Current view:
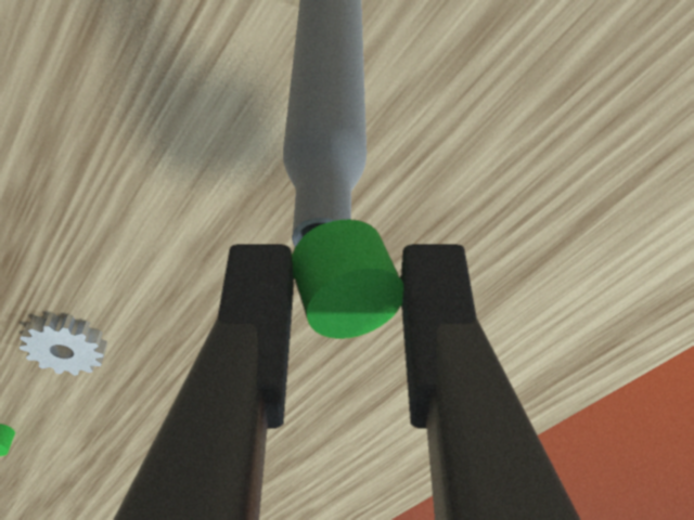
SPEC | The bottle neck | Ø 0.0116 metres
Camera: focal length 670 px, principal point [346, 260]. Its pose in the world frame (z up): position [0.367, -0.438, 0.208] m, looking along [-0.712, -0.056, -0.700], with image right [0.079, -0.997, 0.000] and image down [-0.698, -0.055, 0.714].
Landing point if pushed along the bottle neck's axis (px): [336, 224]

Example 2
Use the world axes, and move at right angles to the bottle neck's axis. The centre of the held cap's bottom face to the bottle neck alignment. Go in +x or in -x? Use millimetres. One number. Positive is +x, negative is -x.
-4.4
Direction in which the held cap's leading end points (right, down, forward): [-0.28, -0.68, 0.67]

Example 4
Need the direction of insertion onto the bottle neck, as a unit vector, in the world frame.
[0.00, 0.00, -1.00]
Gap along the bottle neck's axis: 8.1 mm
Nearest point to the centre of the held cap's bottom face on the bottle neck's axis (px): [320, 270]

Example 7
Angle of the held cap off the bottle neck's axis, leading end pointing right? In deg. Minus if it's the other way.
-16
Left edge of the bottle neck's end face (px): [291, 239]

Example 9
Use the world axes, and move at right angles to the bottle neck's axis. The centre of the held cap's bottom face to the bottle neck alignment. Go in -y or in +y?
+y

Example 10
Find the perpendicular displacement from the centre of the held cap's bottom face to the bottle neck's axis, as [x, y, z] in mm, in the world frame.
[-4.4, 2.7, 0.0]

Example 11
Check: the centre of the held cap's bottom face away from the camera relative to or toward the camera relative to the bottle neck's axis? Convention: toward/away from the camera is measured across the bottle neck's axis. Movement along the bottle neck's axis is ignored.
Toward

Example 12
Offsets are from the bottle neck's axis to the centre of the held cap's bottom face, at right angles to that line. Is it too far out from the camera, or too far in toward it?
Too far in toward the camera, 4.3 mm.
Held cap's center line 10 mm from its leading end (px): [352, 294]
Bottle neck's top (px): [321, 240]
